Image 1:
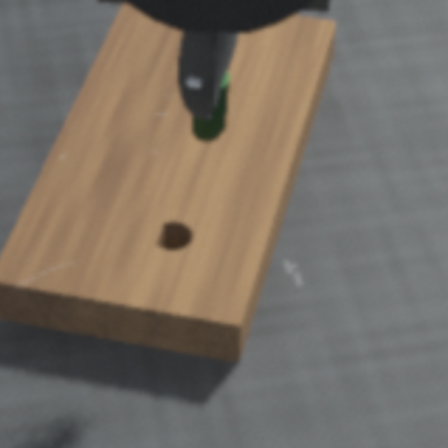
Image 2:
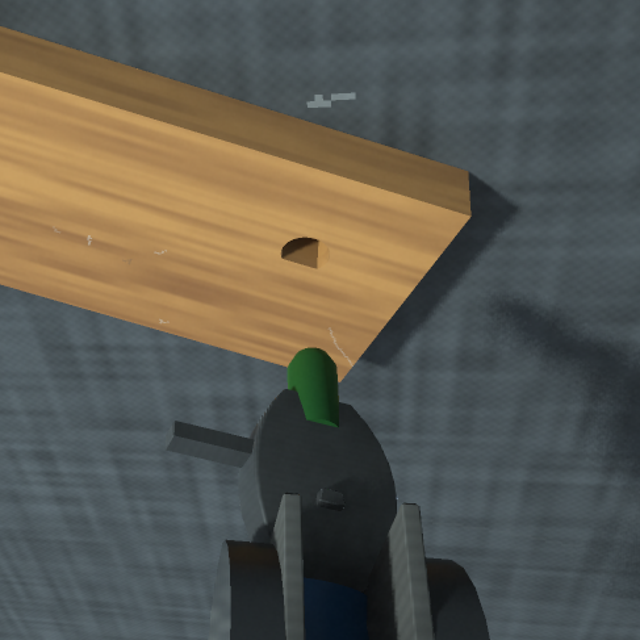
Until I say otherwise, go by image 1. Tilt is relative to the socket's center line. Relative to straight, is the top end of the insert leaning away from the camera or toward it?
It leans 4.1 degrees toward the camera.
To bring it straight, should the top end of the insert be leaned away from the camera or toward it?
Lean it 4.1 degrees away from the camera.
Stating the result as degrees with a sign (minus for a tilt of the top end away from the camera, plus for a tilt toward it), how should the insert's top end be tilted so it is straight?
-4.1°
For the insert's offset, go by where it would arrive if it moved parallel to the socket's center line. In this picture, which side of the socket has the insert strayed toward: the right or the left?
It has strayed toward the right.
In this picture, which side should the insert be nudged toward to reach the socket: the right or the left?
It should be nudged toward the left.
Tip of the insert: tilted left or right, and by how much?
Left by 2.1°
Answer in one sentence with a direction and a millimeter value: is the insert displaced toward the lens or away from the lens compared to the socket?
It is displaced 0.8 mm toward the lens.
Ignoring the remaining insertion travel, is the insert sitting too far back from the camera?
No.
